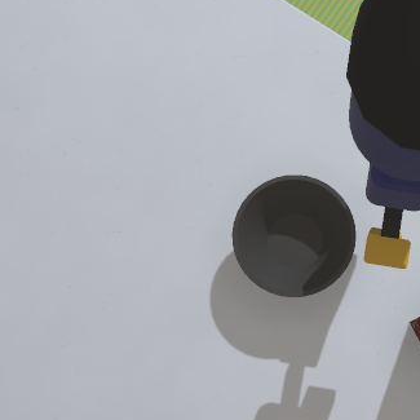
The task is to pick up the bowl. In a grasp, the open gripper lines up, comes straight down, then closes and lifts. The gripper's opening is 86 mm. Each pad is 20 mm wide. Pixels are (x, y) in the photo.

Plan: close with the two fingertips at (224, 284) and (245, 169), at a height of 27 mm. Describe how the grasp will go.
It slips out as the fingers close.
